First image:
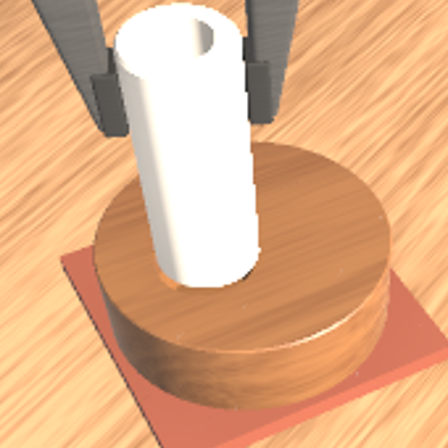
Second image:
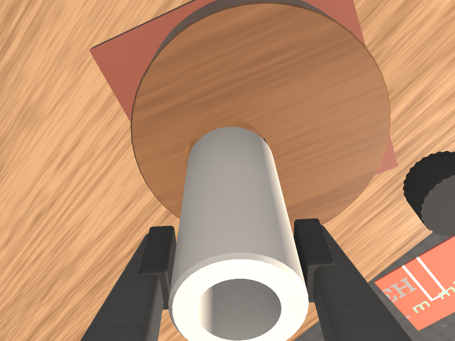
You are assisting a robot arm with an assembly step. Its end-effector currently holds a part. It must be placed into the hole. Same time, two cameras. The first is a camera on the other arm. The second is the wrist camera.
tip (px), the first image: (207, 250)
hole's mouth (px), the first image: (205, 257)
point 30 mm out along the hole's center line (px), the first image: (194, 185)
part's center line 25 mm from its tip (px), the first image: (198, 189)
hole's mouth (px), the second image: (227, 159)
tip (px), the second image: (230, 166)
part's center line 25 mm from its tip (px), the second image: (232, 200)
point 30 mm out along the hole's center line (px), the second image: (228, 198)
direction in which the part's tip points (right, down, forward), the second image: [-0.02, -0.47, 0.88]
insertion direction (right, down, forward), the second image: [-0.02, -0.47, 0.88]
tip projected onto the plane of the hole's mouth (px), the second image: (230, 161)
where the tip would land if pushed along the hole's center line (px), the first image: (209, 259)
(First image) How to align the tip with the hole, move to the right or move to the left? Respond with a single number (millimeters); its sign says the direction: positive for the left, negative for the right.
1.2
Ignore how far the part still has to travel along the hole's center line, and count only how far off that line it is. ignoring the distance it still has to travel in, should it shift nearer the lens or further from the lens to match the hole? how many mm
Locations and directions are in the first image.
further from the lens, 1.3 mm
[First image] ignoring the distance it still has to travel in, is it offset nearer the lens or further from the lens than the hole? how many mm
nearer the lens, 1.3 mm
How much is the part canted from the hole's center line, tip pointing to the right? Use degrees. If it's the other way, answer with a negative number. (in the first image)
0
